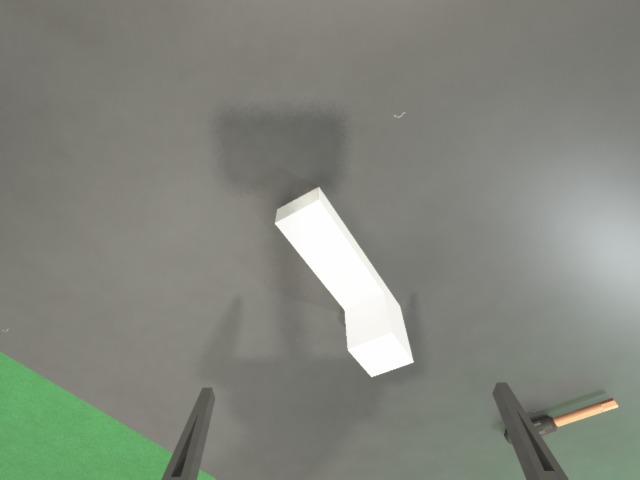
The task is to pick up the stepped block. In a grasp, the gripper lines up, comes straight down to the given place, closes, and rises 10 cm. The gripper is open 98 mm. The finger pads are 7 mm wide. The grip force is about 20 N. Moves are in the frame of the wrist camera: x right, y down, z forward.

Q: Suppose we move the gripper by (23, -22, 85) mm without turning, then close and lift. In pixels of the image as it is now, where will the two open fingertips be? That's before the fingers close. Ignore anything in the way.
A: (294, 295) and (466, 292)

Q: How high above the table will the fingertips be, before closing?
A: 15 mm

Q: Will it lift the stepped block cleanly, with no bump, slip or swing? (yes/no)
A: no

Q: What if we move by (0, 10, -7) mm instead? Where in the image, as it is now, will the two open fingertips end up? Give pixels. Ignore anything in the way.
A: (207, 431) and (504, 426)

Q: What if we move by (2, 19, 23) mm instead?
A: (234, 415) and (473, 411)
